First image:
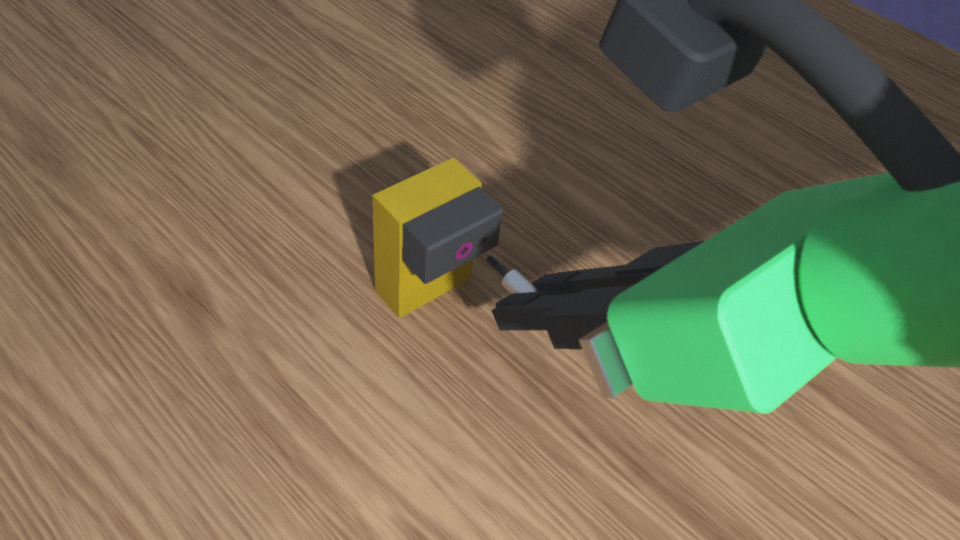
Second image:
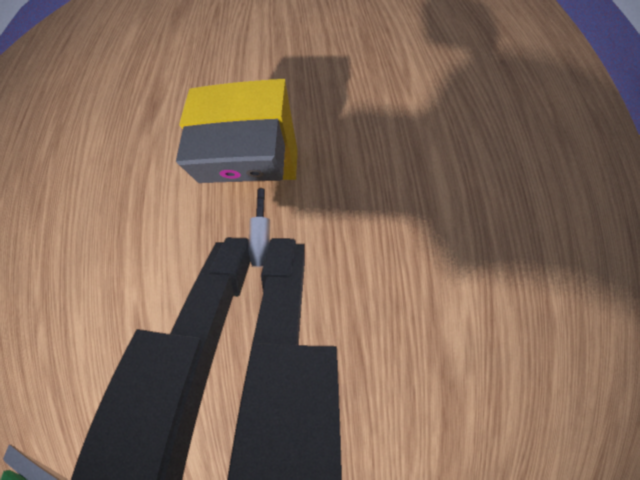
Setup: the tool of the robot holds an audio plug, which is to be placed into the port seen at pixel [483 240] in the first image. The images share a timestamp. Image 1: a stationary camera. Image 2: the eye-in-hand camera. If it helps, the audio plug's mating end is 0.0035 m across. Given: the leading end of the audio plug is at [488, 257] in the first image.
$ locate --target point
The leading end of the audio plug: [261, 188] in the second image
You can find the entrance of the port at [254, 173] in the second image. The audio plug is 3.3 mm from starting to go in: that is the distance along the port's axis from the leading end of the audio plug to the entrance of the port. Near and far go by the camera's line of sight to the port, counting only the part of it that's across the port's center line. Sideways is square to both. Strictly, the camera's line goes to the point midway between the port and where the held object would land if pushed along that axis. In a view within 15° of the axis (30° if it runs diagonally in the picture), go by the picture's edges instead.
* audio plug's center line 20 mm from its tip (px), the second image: [259, 233]
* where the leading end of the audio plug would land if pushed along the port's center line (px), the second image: [261, 181]
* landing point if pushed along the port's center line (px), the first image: [483, 253]
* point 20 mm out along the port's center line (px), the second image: [250, 220]
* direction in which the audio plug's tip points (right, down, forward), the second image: [-0.01, -0.99, 0.17]
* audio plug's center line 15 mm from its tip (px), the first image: [511, 279]
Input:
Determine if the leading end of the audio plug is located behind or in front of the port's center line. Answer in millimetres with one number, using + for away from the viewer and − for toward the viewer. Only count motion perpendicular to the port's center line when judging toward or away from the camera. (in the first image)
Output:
8.2
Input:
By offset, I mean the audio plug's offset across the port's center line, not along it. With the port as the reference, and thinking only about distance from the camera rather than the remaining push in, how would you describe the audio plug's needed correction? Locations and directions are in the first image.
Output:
Closer to the camera
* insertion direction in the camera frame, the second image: [0.02, -0.98, 0.18]
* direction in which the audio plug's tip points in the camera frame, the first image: [-0.64, -0.62, 0.45]
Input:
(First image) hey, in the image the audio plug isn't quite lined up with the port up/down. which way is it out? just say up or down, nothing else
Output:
down
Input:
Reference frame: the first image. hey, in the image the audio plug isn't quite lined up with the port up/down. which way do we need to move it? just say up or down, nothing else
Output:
up
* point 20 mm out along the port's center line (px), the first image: [513, 268]
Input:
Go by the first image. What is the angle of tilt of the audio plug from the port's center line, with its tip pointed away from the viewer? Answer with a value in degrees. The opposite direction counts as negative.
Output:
-2
